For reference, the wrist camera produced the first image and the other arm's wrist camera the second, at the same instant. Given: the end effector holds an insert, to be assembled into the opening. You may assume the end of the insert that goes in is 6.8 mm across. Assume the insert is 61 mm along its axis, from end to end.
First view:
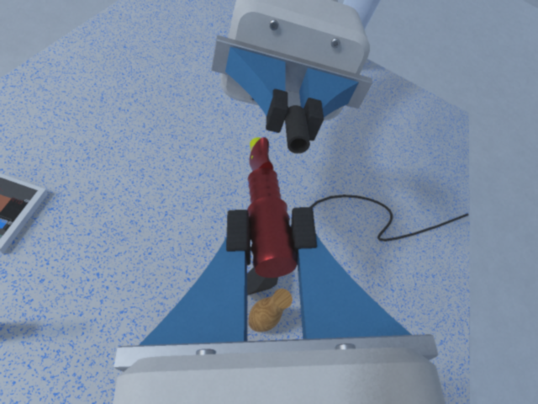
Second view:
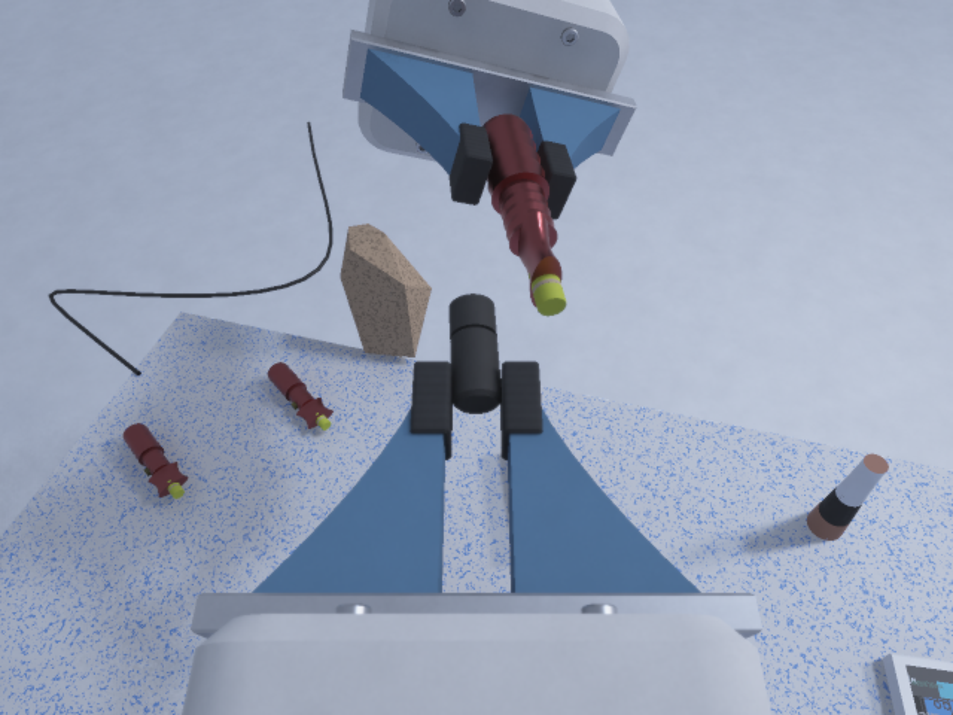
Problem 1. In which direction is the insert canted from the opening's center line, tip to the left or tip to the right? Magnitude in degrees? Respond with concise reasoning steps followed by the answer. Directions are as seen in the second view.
Tip at x=552, y=307
50 mm back along its center line: x=510, y=161
If it were straight, that would be at x=530, y=154
The difference has a component of 20.9 px to the left
At about 3.78 px/mm, that's 20.9 / 3.78 = 5.5 mm
Its tail end leans asin(5.5 / 50) = 6° that way, so its tip points to the right
Answer: right, 6°
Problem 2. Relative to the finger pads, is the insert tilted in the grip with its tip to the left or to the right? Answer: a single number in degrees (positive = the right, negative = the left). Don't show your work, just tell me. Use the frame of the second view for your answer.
5
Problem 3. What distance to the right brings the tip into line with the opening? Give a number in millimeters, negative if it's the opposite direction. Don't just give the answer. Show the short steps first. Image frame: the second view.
Tip at x=552, y=307, opening at x=471, y=307
Gap along the axis ≈ 0.9 mm
Pushed straight in, it lands at x=552, y=310
Its miss has a component of 80.4 px to the right
Scale that way ≈ 4.52 px/mm
Offset = 80.4 / 4.52 = 17.8 mm
Answer: -17.8
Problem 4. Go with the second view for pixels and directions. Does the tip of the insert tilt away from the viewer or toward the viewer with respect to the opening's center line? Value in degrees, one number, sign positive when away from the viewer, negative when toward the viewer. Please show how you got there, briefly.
Tip at x=552, y=307
50 mm back along its center line: x=510, y=161
If it were straight, that would be at x=530, y=154
The difference has a component of 3.6 px away from the viewer
At about 2.93 px/mm, that's 3.6 / 2.93 = 1.2 mm
Its tail end leans asin(1.2 / 50) = 1° that way, so its tip points toward the viewer
Answer: -1
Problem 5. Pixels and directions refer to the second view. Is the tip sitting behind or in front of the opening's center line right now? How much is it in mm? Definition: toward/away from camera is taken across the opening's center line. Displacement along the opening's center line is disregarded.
behind, 4.4 mm
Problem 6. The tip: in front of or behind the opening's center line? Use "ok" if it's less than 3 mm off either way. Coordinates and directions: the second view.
behind
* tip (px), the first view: x=257, y=142
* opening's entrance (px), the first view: x=298, y=145
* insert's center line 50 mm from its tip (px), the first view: x=272, y=241
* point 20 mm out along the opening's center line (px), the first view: x=302, y=177
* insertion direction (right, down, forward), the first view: [-0.03, -0.75, 0.66]
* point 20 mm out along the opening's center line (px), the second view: x=467, y=238
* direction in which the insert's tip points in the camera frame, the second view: [0.16, 0.82, -0.54]
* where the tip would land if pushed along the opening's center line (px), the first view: x=257, y=141
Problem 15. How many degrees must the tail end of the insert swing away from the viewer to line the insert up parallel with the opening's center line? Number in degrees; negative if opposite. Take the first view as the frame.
-4
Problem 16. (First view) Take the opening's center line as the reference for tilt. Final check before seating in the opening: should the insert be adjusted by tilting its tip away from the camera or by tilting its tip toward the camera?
It should be adjusted by tilting its tip 4° away from the camera.
